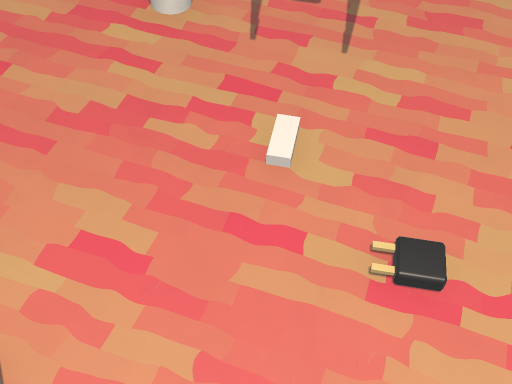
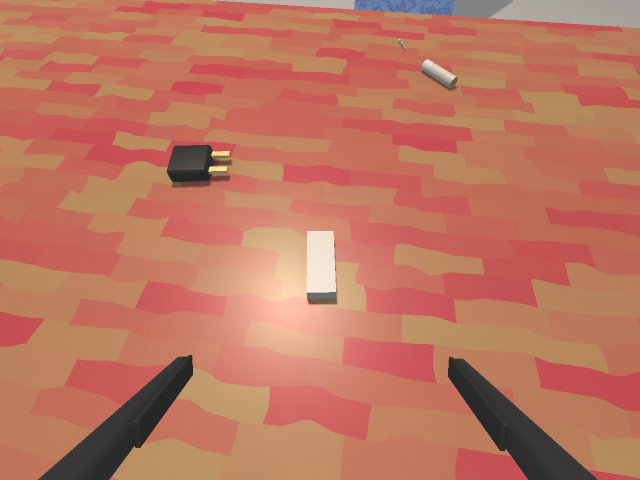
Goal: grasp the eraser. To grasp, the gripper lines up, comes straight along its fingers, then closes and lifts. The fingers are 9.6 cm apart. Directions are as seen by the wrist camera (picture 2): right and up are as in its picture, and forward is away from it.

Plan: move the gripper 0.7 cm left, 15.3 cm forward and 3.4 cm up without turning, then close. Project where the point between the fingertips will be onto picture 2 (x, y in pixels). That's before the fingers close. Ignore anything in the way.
(311, 256)

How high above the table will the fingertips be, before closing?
1.1 cm

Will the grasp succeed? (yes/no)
yes

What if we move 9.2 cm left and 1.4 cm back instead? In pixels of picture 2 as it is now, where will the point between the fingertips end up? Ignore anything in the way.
(45, 381)

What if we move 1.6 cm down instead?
(320, 408)

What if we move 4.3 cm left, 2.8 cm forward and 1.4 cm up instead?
(226, 312)
